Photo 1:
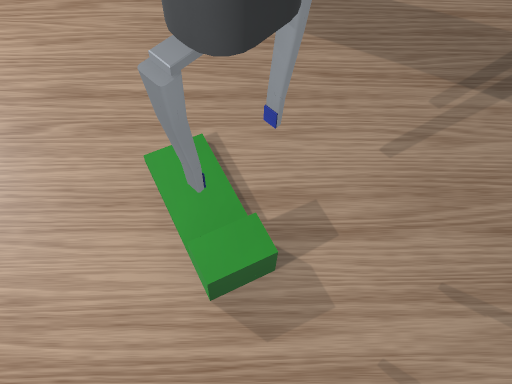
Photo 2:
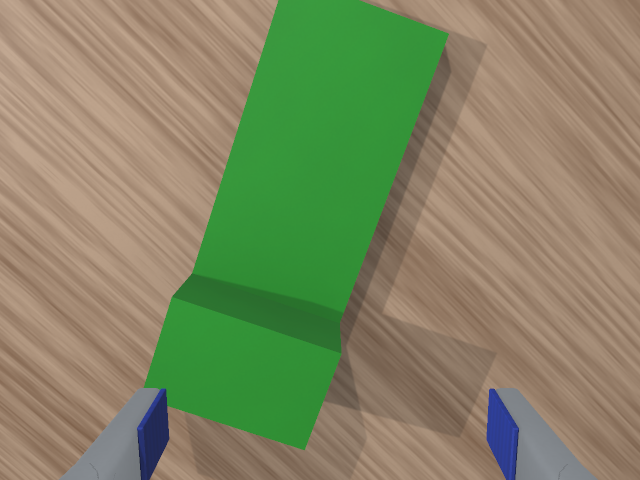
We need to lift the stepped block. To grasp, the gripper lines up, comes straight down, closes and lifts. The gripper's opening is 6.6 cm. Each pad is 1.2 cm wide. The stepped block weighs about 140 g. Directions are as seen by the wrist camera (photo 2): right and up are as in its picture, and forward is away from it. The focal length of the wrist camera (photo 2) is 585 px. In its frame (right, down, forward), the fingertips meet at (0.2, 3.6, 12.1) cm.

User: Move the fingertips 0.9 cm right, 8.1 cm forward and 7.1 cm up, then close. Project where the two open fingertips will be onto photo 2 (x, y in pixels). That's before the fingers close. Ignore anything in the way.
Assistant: (256, 140) and (447, 139)

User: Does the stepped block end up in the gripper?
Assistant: No.
